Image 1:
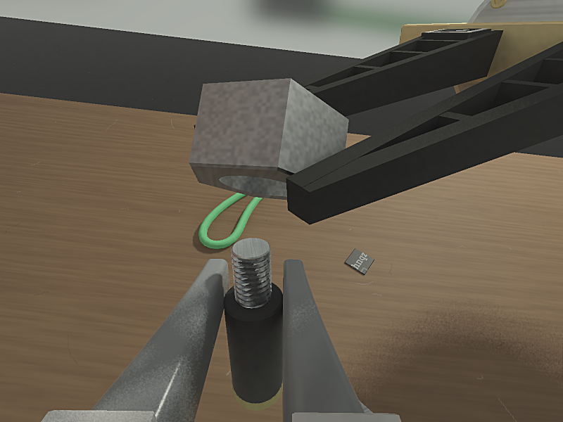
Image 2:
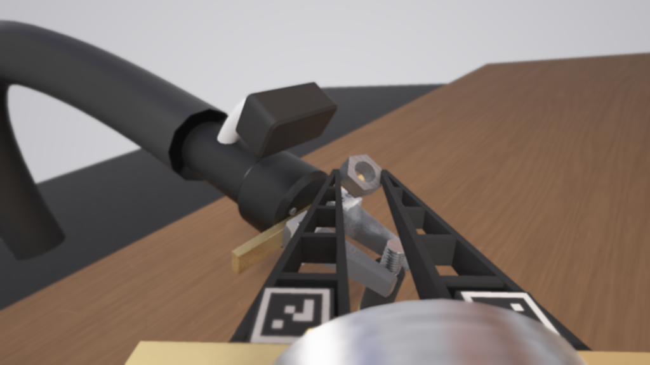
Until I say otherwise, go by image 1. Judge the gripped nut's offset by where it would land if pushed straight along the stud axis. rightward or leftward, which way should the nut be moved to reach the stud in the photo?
leftward
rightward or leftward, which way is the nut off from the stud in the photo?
rightward
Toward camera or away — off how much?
31.7 mm toward the camera.
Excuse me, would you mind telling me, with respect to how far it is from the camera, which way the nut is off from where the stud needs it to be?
Too near the camera
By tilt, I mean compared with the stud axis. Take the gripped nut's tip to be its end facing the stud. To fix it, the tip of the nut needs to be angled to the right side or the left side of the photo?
It needs to be angled to the right side.
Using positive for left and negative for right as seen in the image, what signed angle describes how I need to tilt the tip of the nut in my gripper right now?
-11.0°
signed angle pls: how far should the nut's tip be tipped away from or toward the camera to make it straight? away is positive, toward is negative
+29.2°
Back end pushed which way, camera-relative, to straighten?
Toward the camera.
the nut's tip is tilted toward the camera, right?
yes
